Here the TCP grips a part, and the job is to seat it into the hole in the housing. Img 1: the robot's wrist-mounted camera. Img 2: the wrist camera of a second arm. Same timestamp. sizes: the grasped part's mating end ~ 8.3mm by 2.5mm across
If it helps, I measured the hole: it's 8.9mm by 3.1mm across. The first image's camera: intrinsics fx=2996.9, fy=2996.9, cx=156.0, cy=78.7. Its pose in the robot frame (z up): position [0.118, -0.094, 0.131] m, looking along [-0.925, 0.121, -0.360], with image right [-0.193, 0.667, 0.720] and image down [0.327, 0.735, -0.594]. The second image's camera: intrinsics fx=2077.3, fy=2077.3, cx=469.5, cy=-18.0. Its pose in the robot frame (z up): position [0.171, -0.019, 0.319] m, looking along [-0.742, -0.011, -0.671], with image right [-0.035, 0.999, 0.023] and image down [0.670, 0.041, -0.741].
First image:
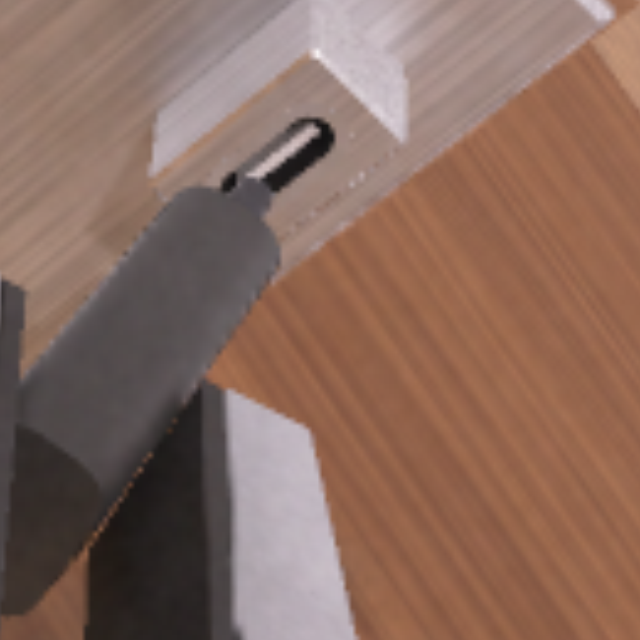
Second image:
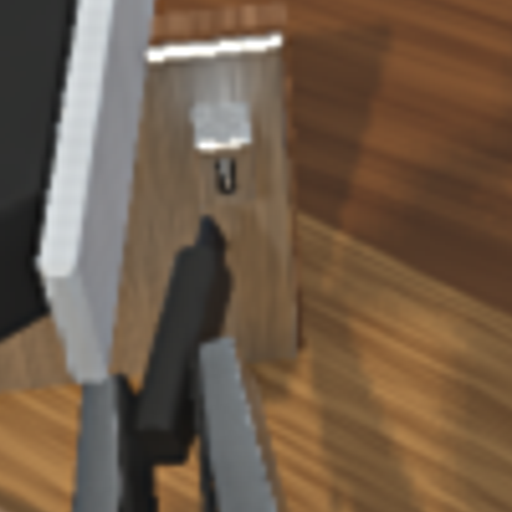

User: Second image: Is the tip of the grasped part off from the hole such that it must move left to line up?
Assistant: No
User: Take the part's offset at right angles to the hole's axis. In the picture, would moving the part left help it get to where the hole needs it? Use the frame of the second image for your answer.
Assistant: No
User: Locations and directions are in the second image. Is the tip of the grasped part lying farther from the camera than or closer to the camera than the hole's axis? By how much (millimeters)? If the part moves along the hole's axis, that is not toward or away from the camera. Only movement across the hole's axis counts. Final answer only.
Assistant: 1 mm farther
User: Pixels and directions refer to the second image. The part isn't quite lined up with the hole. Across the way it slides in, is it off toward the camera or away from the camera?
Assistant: away
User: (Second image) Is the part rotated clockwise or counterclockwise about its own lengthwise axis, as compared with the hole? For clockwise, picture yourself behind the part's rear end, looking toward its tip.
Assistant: Counterclockwise
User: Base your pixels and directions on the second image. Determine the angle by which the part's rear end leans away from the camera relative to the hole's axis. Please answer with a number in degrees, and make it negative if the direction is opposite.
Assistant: 3
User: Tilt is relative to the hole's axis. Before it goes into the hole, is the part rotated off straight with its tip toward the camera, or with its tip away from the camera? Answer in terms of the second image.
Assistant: It's rotated with its tip toward the camera.
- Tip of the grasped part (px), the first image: (229, 231)
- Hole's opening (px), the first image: (277, 164)
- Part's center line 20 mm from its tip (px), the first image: (133, 358)
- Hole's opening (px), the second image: (226, 175)
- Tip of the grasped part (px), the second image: (214, 230)
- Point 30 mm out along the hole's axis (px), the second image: (242, 318)
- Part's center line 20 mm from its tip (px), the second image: (188, 333)
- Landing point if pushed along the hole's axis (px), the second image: (209, 182)
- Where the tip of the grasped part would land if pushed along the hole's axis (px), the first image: (235, 145)
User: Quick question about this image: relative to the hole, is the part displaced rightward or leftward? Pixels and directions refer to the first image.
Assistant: It's displaced leftward.
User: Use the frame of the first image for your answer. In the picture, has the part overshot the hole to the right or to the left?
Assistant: It has overshot to the left.
